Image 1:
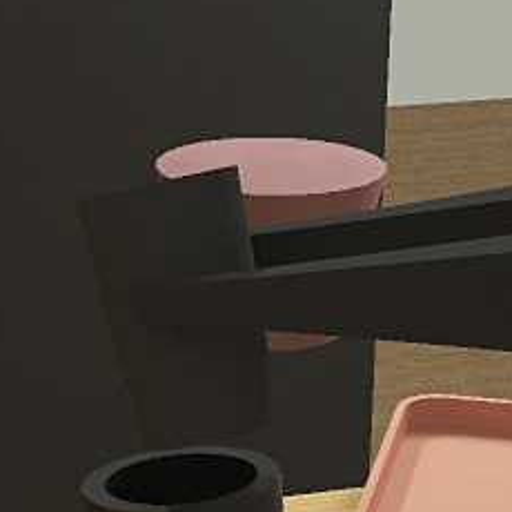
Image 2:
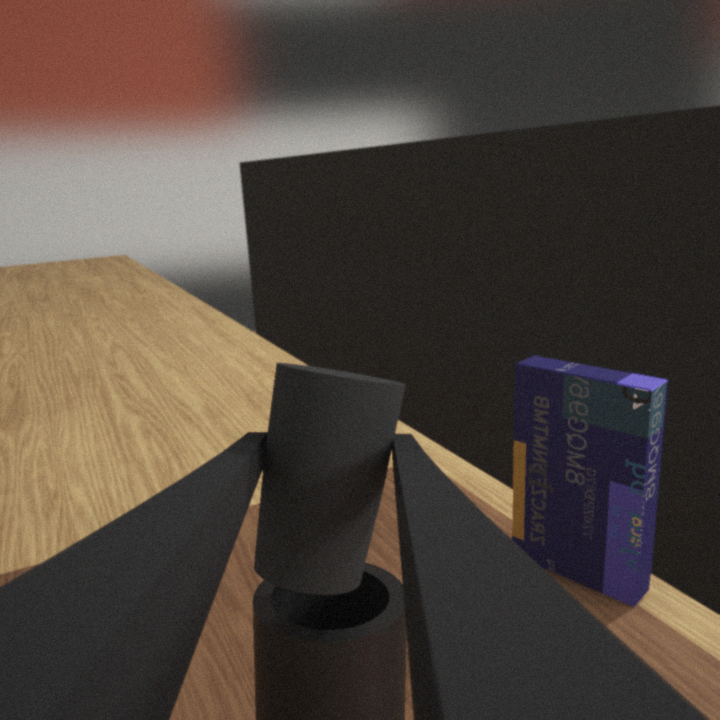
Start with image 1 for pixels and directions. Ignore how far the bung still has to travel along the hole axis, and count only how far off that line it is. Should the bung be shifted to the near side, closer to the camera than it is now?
No
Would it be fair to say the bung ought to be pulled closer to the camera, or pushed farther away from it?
pushed
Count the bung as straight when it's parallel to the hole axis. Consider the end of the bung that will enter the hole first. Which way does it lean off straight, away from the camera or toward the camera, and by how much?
Toward the camera, 11°
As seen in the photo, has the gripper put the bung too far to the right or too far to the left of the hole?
It has put it too far to the right.
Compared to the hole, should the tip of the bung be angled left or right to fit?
Left.
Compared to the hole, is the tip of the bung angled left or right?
Right.
